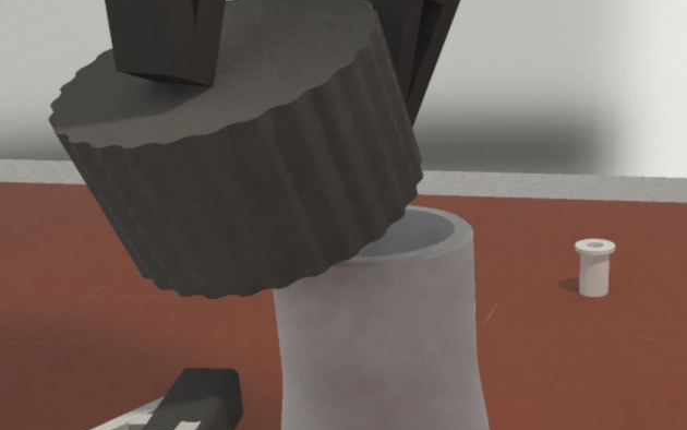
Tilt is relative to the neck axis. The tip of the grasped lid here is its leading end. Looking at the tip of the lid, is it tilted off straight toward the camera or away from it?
Away

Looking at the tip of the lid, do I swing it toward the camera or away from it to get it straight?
Toward

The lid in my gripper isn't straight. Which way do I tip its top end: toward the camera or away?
Away from the camera.

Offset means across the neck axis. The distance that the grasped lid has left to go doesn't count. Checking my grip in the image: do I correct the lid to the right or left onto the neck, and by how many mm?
Right, 11.8 mm

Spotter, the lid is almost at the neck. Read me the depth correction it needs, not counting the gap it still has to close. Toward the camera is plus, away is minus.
-14.0 mm

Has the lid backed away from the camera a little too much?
No

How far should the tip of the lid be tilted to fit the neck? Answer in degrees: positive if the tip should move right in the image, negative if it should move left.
-14.3°

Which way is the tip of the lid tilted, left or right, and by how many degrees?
Right, 14.3 degrees
